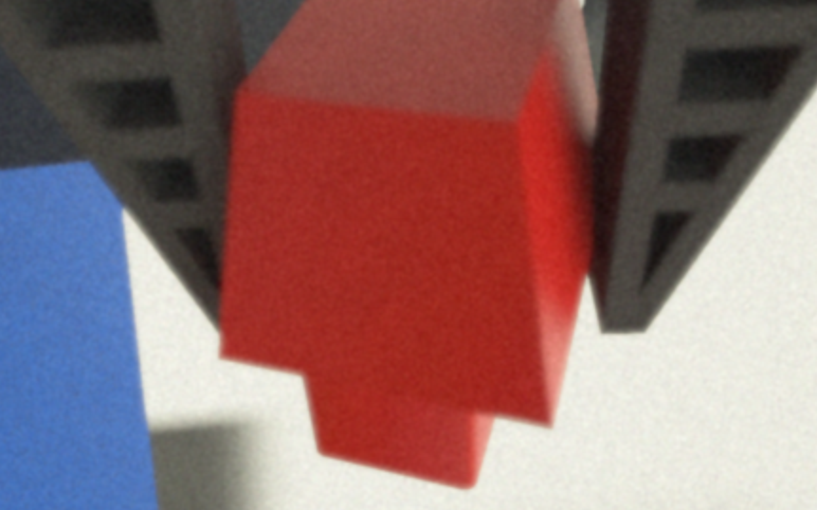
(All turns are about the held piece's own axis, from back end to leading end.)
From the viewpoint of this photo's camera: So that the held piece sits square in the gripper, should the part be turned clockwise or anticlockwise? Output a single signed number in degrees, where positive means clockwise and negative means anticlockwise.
-17

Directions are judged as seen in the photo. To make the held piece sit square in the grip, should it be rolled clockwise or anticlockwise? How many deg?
17° anticlockwise

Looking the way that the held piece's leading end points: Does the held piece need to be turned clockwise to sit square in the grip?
no
